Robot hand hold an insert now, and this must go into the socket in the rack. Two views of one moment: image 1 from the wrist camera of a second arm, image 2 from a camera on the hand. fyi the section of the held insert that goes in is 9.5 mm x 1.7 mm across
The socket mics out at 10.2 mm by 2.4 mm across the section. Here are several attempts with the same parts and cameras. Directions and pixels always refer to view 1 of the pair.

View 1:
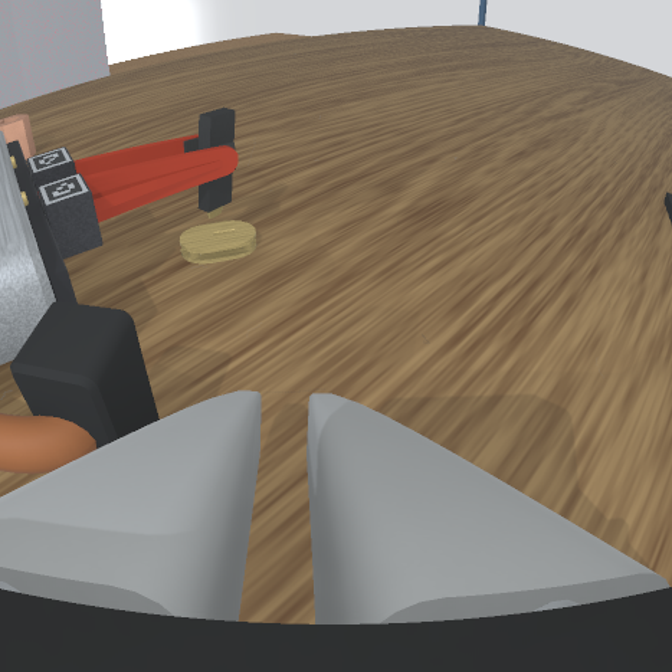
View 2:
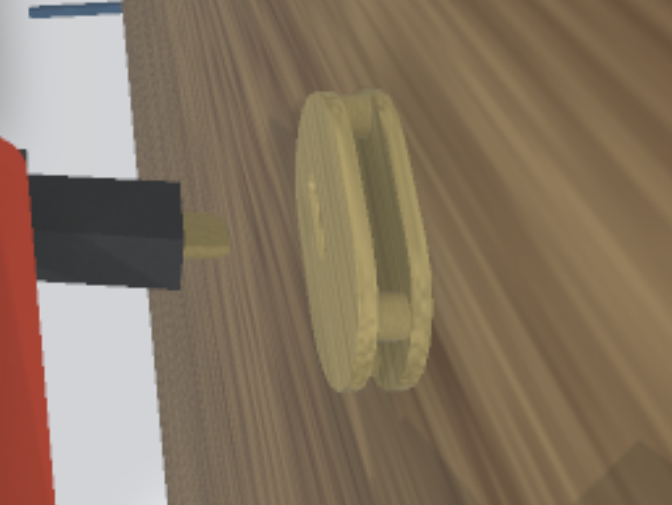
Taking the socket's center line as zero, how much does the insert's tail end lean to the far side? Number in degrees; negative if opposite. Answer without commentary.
-1
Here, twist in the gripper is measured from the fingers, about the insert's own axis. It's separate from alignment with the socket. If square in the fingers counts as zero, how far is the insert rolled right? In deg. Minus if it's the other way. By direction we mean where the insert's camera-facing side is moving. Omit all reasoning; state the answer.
23
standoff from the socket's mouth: 11.2 mm

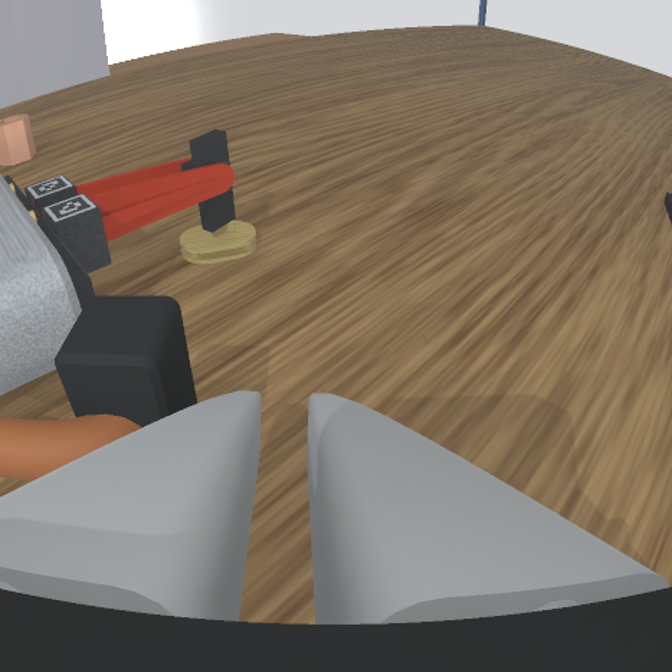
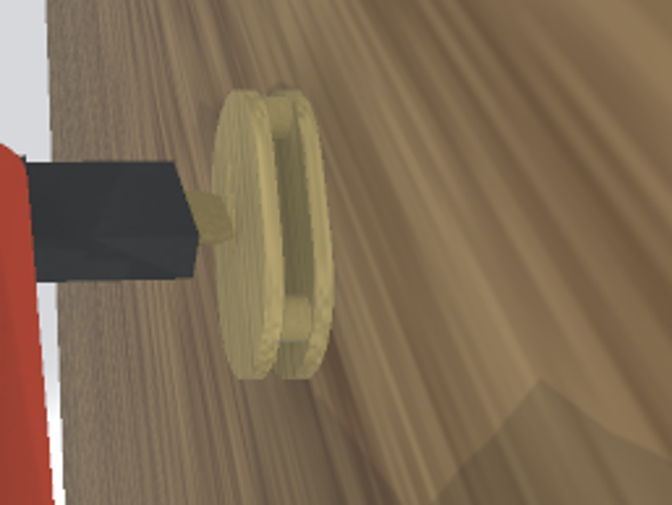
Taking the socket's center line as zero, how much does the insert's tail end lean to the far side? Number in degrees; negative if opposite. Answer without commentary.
-3
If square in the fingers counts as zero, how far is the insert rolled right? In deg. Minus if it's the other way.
13
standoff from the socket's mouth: 1.5 mm
